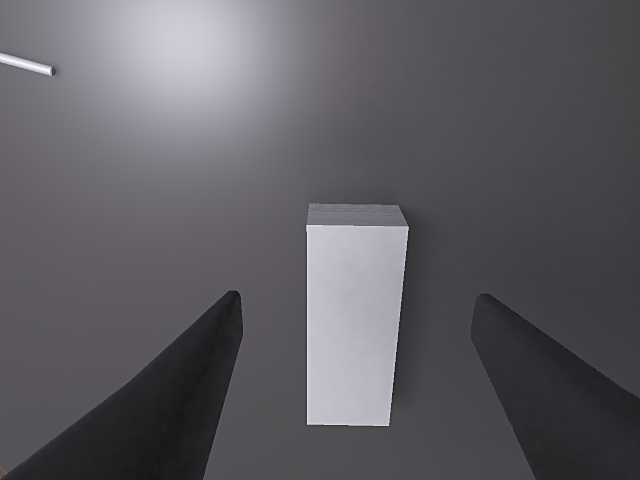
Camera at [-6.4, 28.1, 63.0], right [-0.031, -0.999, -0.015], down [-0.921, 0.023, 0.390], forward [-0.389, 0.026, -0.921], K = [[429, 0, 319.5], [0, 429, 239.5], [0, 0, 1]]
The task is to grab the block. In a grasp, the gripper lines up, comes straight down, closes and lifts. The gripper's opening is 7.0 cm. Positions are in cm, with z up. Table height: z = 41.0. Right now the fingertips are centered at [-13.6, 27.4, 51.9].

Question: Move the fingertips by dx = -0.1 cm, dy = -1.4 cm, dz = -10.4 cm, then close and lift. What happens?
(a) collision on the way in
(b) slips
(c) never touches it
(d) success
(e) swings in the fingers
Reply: d

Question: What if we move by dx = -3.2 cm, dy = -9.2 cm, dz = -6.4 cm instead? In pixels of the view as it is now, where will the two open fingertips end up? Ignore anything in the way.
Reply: [469, 293] and [620, 295]

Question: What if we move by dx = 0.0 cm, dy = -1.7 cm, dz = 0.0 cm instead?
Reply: [298, 312] and [530, 315]

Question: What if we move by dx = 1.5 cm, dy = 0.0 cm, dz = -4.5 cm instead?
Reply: [259, 216] and [440, 218]

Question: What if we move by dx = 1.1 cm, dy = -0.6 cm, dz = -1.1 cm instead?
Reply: [262, 264] and [483, 266]

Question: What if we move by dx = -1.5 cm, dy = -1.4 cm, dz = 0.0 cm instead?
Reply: [289, 351] and [511, 354]

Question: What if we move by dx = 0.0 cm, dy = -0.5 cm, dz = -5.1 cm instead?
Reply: [277, 244] and [446, 246]
